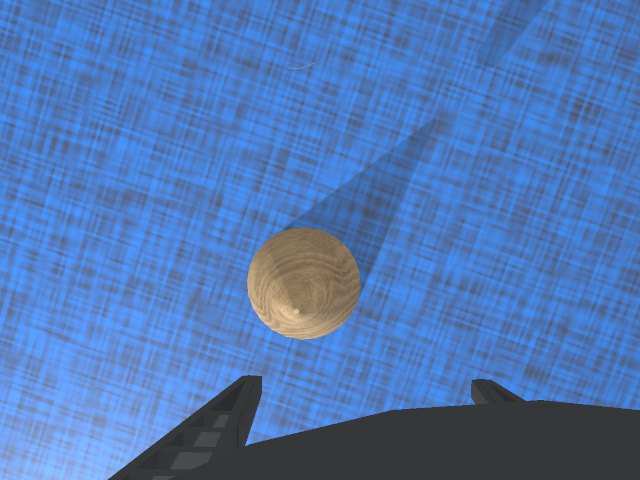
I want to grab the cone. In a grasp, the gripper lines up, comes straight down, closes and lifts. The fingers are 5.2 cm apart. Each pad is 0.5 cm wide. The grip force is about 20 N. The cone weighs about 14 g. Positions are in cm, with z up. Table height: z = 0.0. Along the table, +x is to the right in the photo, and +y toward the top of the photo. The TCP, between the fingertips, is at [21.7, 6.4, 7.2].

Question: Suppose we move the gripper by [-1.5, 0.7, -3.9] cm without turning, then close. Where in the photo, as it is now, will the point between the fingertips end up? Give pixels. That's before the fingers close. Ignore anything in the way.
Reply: [312, 321]

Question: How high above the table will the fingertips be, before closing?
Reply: 3.3 cm

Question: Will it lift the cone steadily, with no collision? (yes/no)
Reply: no

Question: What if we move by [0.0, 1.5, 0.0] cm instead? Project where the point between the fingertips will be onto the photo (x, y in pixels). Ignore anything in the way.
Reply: [366, 328]

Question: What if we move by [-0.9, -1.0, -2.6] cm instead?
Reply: [331, 387]

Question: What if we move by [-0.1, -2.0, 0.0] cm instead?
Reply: [363, 464]

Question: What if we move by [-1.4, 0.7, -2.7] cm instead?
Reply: [314, 330]

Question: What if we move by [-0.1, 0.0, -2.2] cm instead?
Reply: [357, 359]

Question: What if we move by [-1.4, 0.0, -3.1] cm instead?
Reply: [313, 350]

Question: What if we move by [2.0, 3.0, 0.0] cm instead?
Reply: [450, 268]

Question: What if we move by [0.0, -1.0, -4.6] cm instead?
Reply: [356, 365]
